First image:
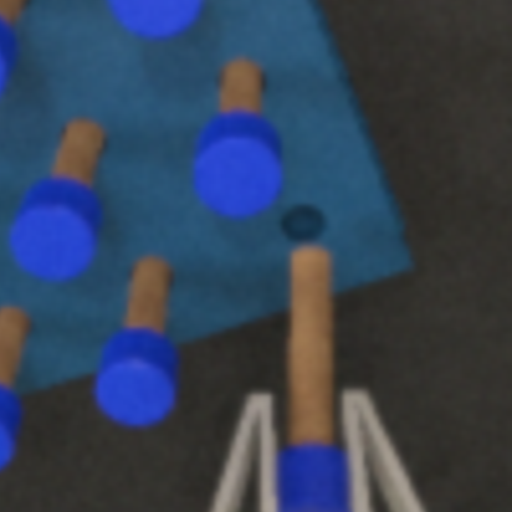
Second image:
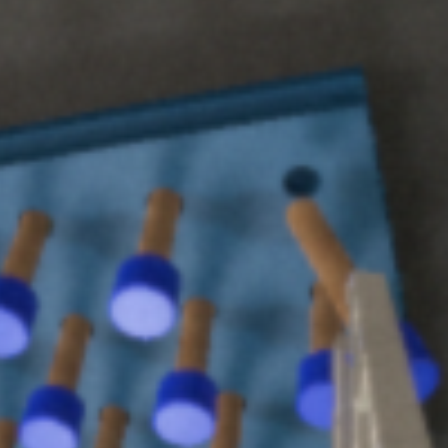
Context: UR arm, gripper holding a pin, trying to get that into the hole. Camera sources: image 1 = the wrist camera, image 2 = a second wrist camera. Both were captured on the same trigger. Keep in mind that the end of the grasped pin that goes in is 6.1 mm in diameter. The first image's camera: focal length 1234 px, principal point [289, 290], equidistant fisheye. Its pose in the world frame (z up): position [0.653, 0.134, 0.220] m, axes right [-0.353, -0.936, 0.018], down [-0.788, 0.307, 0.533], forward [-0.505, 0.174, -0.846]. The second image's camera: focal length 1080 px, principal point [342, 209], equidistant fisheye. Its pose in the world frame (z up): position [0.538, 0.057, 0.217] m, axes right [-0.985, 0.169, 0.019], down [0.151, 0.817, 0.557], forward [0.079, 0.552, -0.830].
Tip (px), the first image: [310, 257]
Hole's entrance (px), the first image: [303, 224]
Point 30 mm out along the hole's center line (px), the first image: [309, 329]
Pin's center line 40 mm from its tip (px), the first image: [311, 492]
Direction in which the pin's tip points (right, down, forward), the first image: [0.01, -0.81, 0.59]
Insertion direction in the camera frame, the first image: [-0.02, -0.53, 0.85]
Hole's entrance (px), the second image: [302, 182]
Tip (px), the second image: [300, 211]
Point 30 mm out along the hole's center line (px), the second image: [300, 280]
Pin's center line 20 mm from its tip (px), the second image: [343, 282]
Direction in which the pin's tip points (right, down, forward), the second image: [-0.38, -0.59, 0.71]
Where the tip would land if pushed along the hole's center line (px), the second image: [301, 178]
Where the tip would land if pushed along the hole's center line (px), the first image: [308, 223]
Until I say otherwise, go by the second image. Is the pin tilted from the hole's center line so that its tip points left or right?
Left
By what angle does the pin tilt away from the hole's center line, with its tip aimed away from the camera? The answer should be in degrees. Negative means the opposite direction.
-4.9
